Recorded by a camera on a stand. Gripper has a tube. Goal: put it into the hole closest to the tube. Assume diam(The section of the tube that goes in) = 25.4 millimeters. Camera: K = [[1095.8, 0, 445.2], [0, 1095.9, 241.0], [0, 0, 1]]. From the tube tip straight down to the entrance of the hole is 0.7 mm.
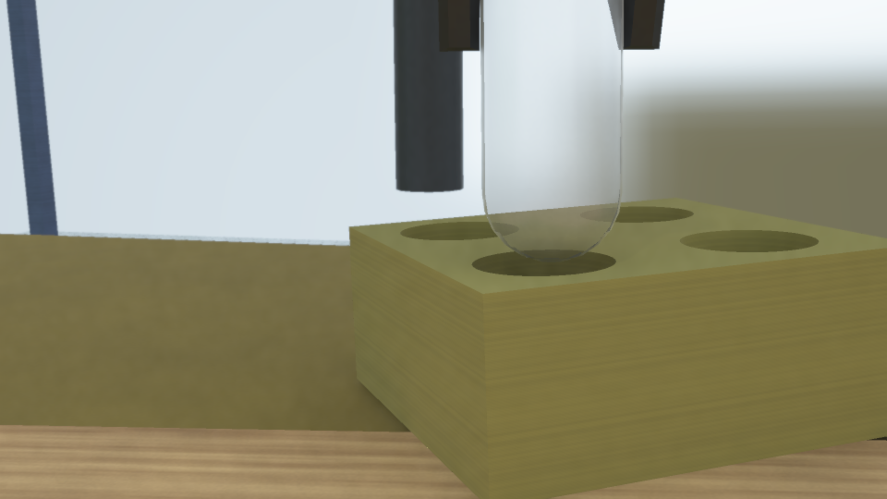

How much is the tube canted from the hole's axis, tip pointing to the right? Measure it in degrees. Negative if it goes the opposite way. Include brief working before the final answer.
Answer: Tip at (551, 260)
30 mm back along its center line: (551, 94)
If it were straight, that would be at (547, 95)
The difference has a component of 3.8 px to the right
At about 5.61 px/mm, that's 3.8 / 5.61 = 0.7 mm
Its tail end leans asin(0.7 / 30) = 1° that way, so its tip points to the left
So: -1
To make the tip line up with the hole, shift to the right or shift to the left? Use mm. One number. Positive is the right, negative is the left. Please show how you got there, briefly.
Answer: Tip at (551, 260), hole at (543, 262)
Gap along the axis ≈ 0.7 mm
Pushed straight in, it lands at (551, 263)
Its miss has a component of 8.0 px to the right
Scale that way ≈ 5.46 px/mm
Offset = 8.0 / 5.46 = 1.5 mm
So: -1.5
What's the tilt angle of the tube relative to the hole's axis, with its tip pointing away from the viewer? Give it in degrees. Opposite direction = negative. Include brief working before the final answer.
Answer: If it were straight, the tube would be seen about 80° from end-on
It's seen about 81° from end-on
Its tail end leans 81 - 80 = 1° away from the viewer, so its tip points toward the viewer
So: -1
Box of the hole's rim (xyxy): [471, 249, 615, 276]
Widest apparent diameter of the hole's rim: 144 px
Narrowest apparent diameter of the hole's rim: 26 px
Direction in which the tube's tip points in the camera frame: [0.01, 0.99, 0.13]
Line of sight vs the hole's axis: 79°
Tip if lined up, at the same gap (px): (543, 258)
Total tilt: 2°
